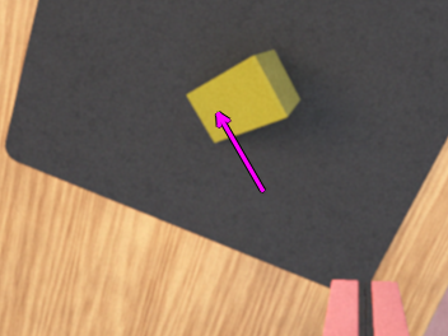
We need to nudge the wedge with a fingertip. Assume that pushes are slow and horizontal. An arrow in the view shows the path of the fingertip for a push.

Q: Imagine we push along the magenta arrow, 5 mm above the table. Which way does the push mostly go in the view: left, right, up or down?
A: up

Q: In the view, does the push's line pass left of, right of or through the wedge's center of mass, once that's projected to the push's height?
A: Left of it

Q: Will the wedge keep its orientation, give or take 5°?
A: No
